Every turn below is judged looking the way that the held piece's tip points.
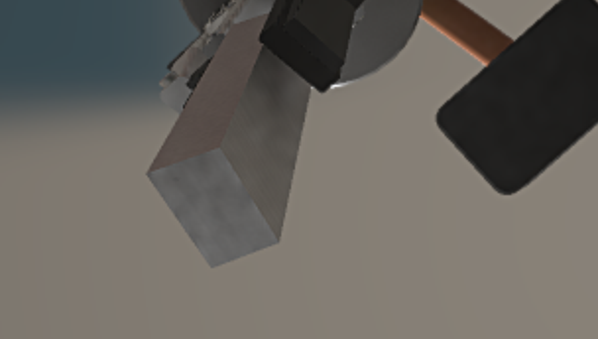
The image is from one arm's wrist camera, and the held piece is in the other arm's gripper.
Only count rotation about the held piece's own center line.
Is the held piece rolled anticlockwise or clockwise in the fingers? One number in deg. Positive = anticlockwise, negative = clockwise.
22
